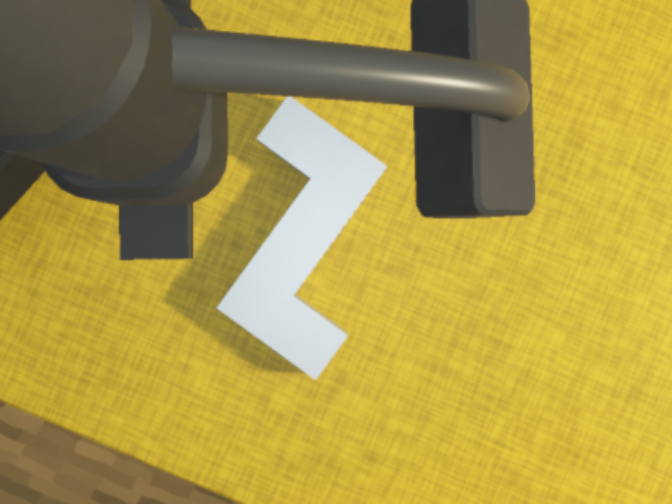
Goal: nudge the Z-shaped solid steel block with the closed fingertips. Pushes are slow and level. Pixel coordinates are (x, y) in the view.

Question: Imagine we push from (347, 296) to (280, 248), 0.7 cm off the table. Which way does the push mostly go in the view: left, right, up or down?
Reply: left

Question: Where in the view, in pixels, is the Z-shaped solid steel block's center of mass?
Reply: (302, 237)

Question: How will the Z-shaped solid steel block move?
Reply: It slides, and turns clockwise by about 20° (seen from above).
